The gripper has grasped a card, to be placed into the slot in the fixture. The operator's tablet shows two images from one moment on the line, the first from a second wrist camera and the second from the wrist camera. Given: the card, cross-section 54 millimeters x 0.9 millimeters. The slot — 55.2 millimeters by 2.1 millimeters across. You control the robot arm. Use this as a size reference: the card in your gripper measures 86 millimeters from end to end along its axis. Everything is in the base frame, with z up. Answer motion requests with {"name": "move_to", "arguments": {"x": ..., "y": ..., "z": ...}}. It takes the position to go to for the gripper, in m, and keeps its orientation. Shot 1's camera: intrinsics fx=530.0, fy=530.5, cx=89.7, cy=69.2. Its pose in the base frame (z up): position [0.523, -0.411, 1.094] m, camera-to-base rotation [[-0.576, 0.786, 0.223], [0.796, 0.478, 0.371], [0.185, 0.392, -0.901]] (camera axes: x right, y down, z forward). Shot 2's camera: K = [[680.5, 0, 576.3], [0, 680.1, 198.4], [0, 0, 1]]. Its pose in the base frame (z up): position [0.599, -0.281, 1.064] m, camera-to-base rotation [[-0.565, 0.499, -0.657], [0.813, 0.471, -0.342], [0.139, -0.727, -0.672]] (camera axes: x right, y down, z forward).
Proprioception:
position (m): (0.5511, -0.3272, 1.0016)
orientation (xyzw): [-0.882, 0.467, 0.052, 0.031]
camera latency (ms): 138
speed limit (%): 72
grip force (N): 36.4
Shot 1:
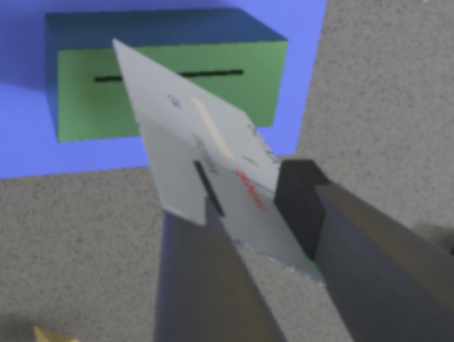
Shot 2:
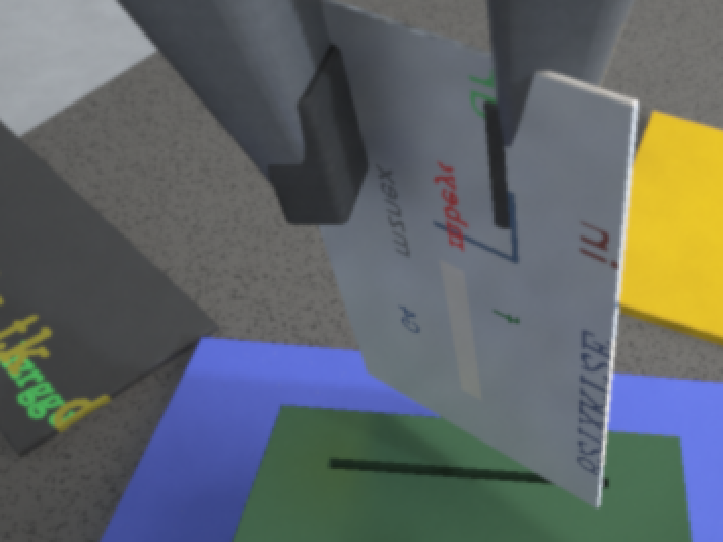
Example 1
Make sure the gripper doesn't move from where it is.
{"name": "move_to", "arguments": {"x": 0.5511, "y": -0.3272, "z": 1.0016}}

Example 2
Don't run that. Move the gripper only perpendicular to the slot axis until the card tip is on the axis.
{"name": "move_to", "arguments": {"x": 0.5539, "y": -0.3254, "z": 1.0016}}
